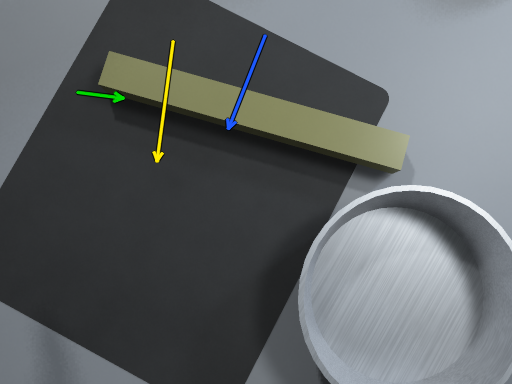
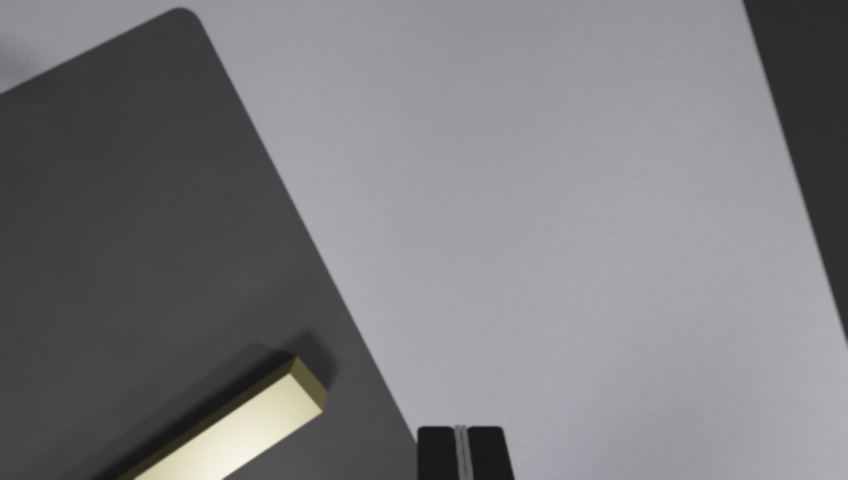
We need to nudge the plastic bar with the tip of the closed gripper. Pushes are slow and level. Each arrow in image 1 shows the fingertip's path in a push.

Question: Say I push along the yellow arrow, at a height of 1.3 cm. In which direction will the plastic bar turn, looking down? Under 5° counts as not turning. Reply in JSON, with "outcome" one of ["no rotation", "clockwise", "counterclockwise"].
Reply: {"outcome": "counterclockwise"}
